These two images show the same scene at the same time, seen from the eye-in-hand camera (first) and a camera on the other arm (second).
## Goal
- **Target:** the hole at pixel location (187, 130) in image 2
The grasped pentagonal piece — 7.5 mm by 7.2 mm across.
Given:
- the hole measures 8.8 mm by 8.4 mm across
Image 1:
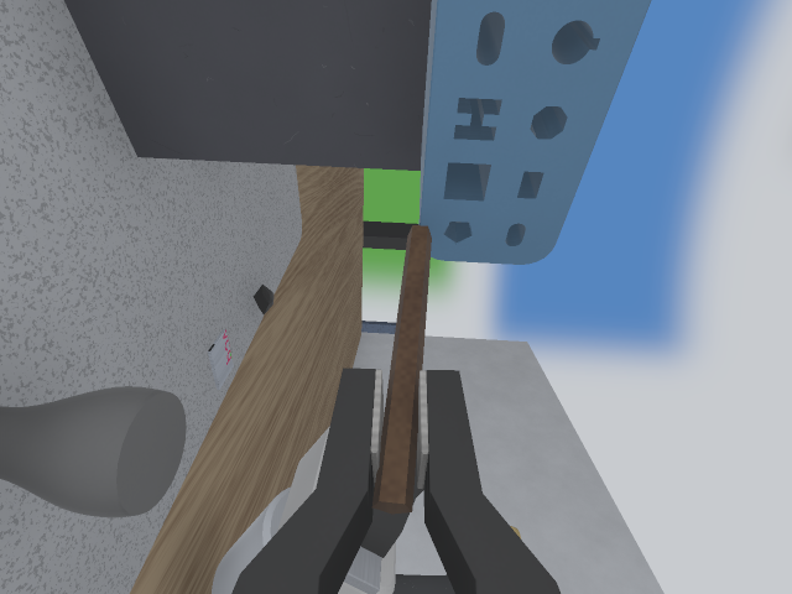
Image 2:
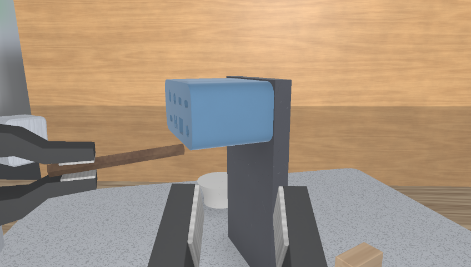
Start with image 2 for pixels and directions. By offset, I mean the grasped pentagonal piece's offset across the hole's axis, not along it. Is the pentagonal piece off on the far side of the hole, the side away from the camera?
Yes
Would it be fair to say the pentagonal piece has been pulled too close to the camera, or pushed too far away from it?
pushed
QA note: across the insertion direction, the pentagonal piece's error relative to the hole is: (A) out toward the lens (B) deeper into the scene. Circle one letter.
B
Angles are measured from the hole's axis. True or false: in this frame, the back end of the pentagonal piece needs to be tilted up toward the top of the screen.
True
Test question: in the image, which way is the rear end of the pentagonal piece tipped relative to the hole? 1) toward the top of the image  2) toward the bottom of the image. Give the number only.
2
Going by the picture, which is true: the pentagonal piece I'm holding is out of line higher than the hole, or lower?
lower
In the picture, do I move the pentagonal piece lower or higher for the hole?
Move it higher in the picture.
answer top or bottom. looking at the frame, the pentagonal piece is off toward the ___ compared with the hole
bottom
